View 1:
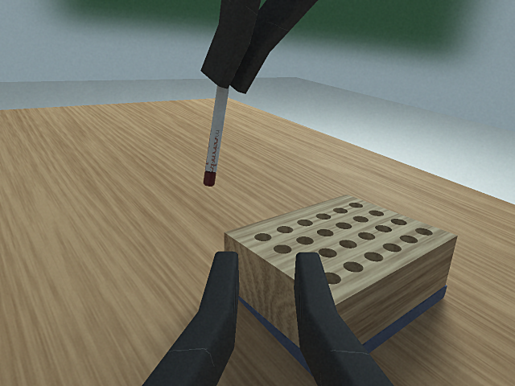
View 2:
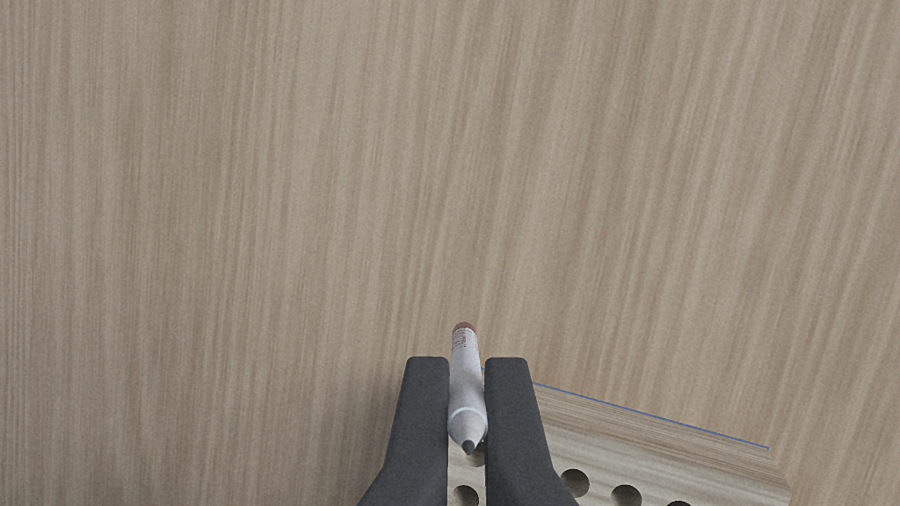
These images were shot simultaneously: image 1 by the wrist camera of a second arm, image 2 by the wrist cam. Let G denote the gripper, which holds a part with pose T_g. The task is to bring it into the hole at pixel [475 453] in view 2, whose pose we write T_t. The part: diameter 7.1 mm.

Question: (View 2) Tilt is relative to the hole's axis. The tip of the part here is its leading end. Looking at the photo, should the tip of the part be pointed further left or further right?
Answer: It should be pointed further right.
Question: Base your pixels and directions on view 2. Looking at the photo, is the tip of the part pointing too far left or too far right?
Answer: It's pointing too far left.
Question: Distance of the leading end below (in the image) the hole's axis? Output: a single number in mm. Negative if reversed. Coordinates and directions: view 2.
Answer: -43.8
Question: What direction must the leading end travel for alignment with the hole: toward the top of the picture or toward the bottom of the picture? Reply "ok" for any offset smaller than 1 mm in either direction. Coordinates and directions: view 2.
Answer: down
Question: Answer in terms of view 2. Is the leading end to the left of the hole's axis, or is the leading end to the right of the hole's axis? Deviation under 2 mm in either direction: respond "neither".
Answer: neither
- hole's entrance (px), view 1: (262, 237)
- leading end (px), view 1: (208, 185)
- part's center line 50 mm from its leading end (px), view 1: (220, 102)
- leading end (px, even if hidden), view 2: (464, 333)
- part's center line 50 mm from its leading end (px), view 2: (465, 379)
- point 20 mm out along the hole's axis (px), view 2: (461, 478)
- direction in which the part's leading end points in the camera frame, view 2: [0.01, -0.08, 1.00]
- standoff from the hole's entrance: 19.5 mm
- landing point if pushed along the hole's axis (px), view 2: (477, 321)
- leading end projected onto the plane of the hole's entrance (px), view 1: (209, 214)
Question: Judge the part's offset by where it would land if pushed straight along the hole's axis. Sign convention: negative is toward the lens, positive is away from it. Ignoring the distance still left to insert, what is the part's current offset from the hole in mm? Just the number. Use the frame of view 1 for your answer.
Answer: 30.3
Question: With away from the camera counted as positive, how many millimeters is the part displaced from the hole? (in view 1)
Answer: 30.3 mm
